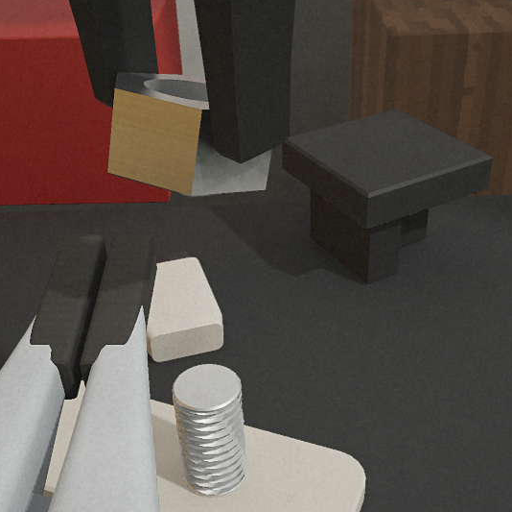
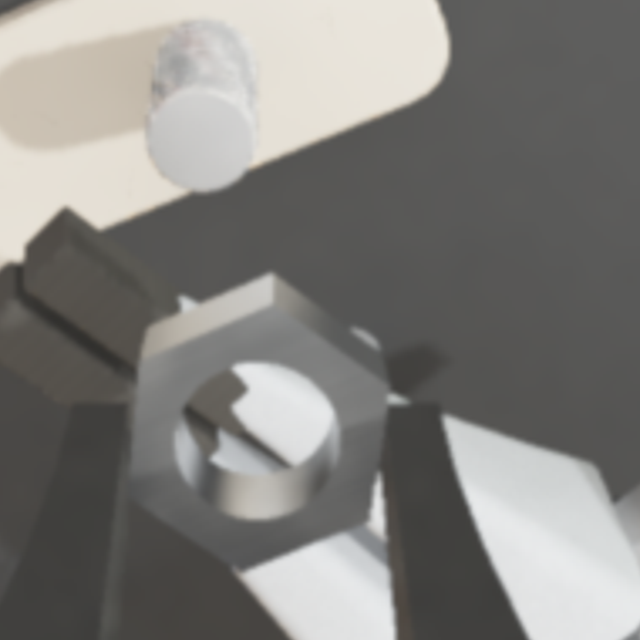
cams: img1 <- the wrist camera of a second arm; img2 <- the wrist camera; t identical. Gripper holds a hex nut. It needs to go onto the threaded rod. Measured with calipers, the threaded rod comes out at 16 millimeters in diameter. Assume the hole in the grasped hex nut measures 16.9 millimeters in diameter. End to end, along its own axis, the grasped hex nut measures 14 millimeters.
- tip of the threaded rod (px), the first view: (206, 385)
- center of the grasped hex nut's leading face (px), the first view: (185, 170)
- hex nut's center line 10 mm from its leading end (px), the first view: (192, 112)
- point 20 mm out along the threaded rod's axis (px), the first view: (199, 314)
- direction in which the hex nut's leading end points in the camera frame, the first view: [-0.16, 0.91, 0.38]
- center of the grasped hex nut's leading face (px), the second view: (257, 403)
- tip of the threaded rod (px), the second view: (201, 142)
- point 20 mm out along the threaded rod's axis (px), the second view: (196, 206)
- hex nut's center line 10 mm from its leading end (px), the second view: (257, 431)
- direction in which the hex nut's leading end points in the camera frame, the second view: [0.01, -0.32, 0.95]
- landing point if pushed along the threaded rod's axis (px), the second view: (257, 179)
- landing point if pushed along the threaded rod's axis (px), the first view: (209, 415)
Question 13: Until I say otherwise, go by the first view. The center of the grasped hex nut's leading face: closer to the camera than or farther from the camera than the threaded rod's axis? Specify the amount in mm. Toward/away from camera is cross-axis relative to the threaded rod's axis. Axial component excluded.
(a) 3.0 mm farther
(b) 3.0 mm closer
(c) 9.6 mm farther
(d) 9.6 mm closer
d
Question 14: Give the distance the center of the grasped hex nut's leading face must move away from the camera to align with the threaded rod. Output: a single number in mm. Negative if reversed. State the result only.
9.6
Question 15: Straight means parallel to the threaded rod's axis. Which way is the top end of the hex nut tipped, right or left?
It's tipped right.
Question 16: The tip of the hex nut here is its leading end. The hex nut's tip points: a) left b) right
a
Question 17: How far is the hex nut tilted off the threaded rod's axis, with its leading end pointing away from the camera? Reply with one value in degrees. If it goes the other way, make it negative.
-9
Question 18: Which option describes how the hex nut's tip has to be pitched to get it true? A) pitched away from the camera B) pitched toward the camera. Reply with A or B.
A
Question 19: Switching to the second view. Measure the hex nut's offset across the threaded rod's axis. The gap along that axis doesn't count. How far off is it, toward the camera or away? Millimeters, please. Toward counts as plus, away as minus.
-5.4 mm
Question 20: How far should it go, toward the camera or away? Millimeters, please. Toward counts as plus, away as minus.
+5.4 mm
